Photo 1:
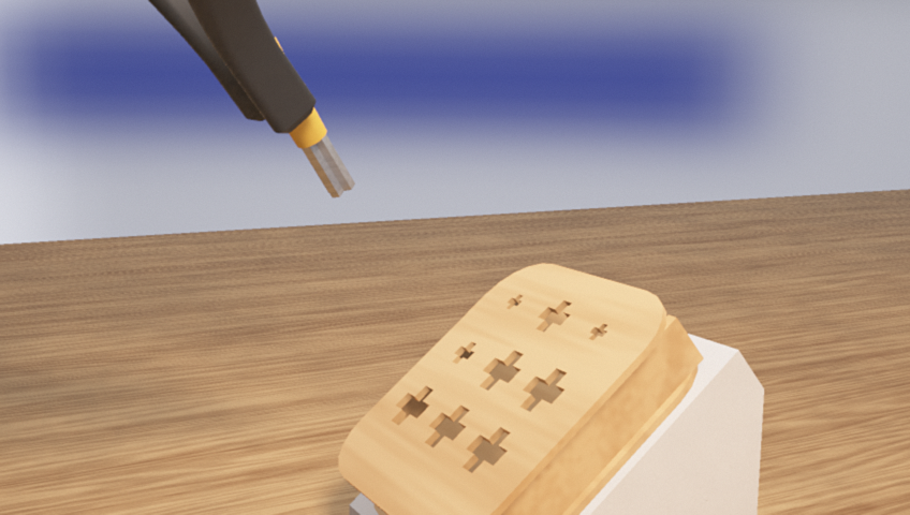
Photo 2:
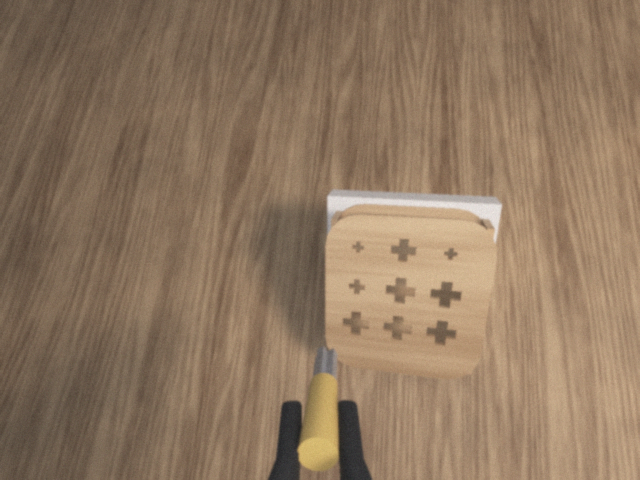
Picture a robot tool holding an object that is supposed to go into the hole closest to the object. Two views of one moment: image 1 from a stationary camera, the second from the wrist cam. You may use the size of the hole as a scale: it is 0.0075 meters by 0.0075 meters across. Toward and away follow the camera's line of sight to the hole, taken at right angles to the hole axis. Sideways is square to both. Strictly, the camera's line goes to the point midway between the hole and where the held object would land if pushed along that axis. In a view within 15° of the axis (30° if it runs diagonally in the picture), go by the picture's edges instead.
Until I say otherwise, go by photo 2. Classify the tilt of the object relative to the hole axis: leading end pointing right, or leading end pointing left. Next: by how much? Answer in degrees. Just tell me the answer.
7° left

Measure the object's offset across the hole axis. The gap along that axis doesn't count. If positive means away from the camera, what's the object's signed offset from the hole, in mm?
-1.7 mm

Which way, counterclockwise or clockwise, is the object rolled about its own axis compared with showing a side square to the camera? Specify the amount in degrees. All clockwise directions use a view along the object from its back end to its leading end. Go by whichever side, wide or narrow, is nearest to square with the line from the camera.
35° counterclockwise

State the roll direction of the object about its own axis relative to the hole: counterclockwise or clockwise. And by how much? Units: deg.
32° counterclockwise

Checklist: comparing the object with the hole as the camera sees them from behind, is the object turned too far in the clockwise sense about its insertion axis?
No

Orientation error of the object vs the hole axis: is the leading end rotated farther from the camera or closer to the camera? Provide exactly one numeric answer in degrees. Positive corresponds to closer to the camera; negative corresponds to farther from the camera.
-7

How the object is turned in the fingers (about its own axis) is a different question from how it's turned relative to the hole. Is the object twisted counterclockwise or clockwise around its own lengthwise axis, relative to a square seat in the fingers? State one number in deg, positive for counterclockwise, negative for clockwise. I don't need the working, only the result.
31
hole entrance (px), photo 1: [464, 352]
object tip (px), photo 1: [342, 188]
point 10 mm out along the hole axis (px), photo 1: [442, 326]
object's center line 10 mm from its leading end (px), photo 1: [322, 156]
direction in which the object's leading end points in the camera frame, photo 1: [0.42, 0.75, 0.52]
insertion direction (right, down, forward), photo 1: [0.55, 0.72, 0.42]
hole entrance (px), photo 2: [356, 286]
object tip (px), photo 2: [326, 355]
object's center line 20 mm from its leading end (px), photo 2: [322, 395]
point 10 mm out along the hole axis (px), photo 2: [353, 297]
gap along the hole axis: 54.4 mm
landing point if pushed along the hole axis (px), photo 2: [349, 281]
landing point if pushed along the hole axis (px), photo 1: [465, 343]
